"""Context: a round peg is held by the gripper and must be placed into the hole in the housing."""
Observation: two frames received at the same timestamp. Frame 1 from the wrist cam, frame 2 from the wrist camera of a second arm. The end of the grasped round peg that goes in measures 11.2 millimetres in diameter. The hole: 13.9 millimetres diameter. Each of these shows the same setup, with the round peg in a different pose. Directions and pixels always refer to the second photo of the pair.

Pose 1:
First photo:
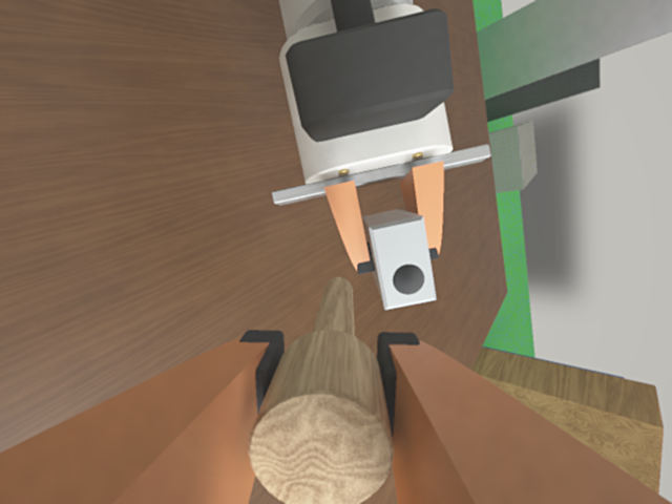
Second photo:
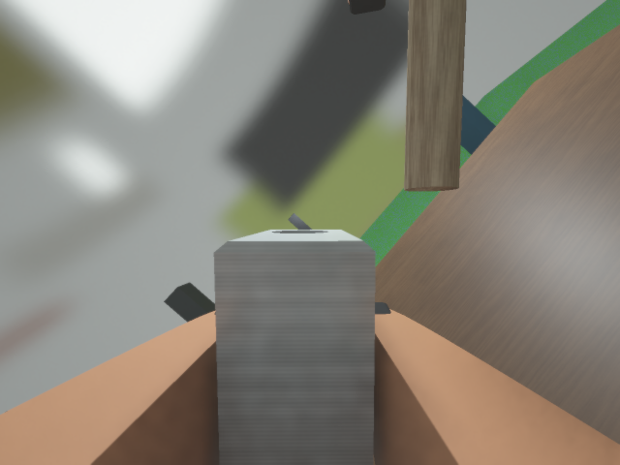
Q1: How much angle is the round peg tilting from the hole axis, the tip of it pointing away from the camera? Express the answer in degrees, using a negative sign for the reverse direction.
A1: 1
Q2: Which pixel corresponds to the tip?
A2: [430, 189]

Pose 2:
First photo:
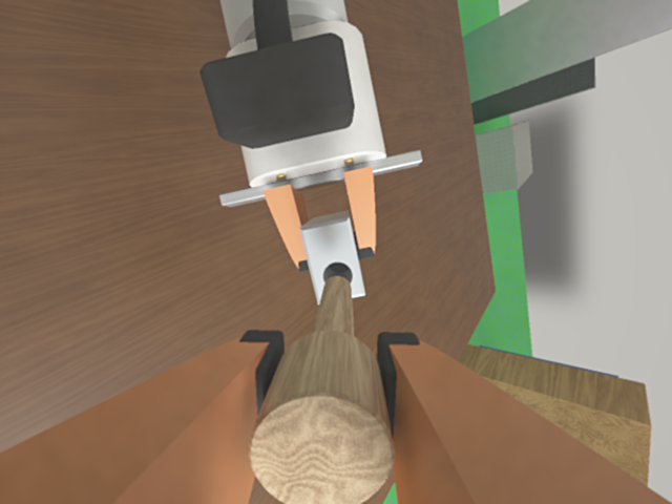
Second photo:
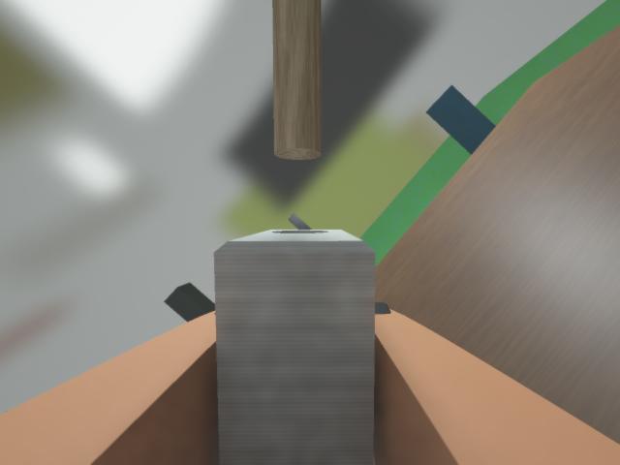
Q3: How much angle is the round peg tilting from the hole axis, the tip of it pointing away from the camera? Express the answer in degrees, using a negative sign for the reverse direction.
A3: 0
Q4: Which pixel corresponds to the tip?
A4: [298, 154]

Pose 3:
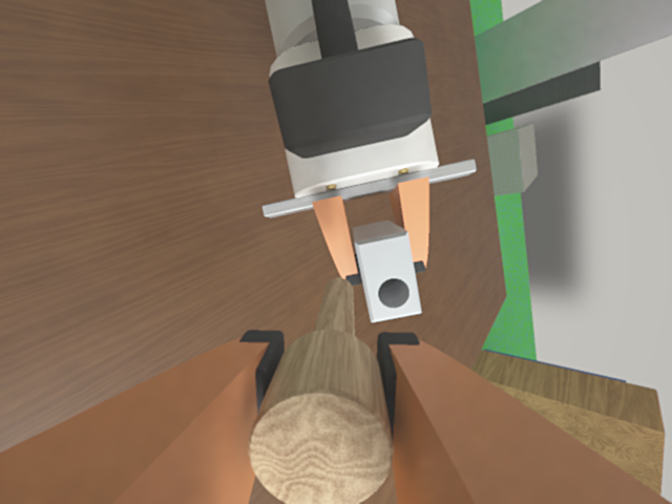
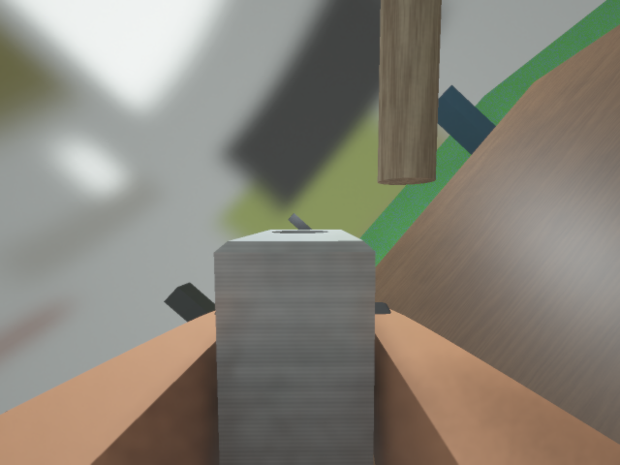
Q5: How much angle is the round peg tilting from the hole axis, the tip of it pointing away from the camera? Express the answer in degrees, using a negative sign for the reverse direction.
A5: 0
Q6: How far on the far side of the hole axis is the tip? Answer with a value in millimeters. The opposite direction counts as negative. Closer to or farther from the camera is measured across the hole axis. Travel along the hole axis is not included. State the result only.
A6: -6.6
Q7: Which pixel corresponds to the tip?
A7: [405, 181]
